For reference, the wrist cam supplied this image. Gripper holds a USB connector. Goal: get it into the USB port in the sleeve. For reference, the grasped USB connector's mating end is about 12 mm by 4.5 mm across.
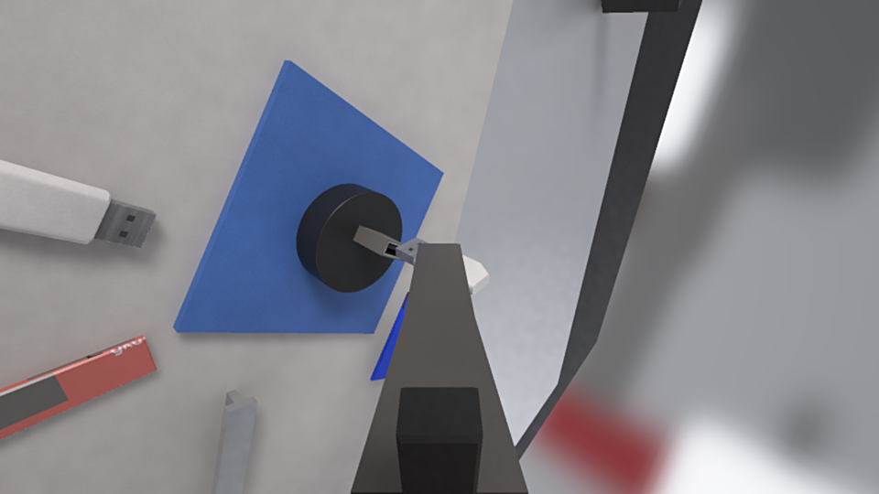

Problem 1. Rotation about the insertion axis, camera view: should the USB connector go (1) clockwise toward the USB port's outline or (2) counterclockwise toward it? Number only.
1
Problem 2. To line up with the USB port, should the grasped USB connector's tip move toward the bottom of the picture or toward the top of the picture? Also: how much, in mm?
3.7 mm down
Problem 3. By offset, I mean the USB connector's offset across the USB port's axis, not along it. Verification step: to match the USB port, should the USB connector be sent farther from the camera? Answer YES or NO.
YES
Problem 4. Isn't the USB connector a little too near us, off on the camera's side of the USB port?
Yes
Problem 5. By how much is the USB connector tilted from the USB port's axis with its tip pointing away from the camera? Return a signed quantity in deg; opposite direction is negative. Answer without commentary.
0
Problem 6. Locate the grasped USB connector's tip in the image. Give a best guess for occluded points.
(406, 246)
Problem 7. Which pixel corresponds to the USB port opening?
(395, 250)
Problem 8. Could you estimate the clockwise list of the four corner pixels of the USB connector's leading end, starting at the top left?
(395, 247), (415, 236), (416, 245), (395, 256)
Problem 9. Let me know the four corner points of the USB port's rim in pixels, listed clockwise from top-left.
(388, 242), (406, 248), (402, 258), (384, 253)
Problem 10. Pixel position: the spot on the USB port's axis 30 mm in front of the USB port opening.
(448, 278)
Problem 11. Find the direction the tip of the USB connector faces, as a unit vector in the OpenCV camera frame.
[-0.75, -0.35, 0.57]
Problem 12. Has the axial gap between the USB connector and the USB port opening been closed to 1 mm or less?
no
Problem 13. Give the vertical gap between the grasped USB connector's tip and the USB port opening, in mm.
5.5
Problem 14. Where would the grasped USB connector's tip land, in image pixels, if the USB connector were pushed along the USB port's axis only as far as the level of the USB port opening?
(397, 242)
